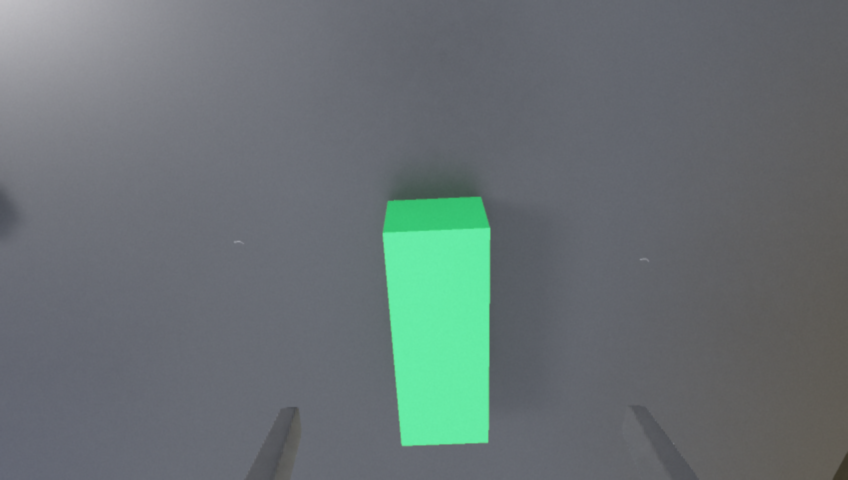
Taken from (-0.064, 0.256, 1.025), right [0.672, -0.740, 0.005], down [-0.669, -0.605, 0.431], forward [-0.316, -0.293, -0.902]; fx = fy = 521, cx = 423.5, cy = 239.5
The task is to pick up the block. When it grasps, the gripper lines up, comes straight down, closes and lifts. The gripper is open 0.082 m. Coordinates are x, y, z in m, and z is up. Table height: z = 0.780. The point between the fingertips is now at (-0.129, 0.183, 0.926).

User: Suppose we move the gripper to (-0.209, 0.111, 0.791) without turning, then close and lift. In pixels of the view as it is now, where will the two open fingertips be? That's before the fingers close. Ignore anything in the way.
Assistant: (367, 385) and (509, 384)

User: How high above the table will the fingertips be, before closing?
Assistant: 0.011 m

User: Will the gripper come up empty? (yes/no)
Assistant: no
